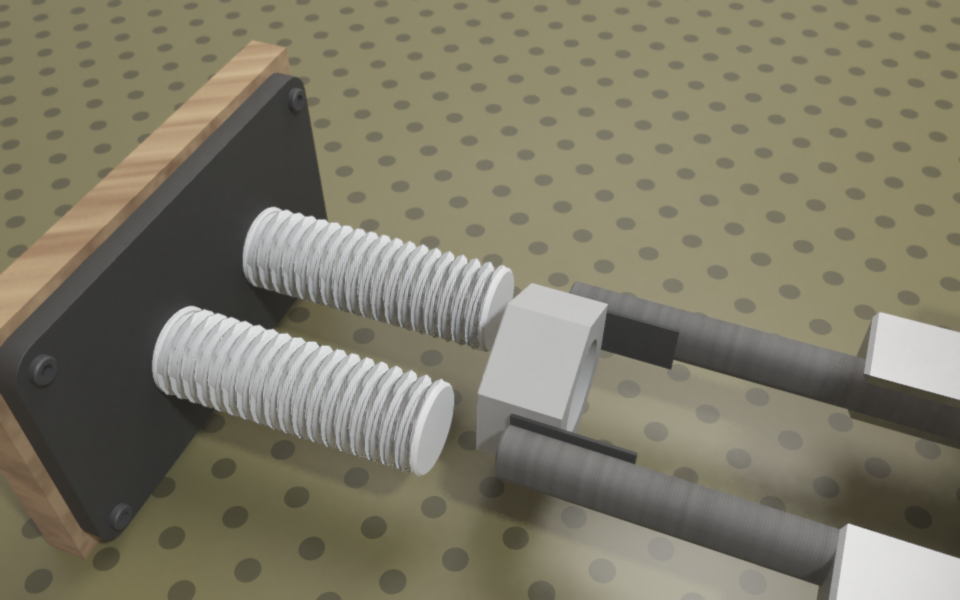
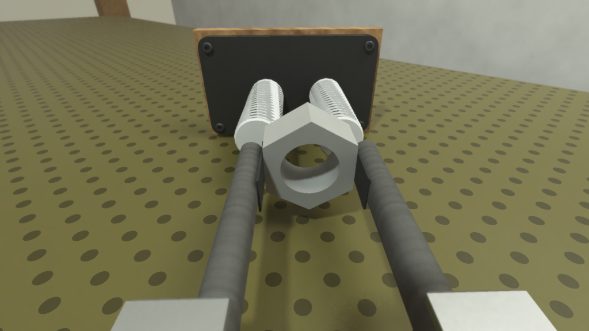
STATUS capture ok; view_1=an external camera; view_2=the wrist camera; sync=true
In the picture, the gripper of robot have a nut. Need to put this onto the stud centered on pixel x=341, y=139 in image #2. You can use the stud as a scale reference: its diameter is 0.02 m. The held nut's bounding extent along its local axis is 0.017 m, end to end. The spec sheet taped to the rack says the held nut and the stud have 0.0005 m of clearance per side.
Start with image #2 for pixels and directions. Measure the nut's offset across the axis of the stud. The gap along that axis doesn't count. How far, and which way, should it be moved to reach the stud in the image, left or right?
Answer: 14.2 mm right
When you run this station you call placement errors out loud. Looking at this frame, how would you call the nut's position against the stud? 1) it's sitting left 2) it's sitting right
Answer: 1
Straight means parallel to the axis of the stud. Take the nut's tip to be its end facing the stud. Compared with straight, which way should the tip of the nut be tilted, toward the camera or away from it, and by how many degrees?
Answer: Away from the camera, 2°
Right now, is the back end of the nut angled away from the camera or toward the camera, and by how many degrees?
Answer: Away from the camera, 2 degrees
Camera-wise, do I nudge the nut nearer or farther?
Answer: farther
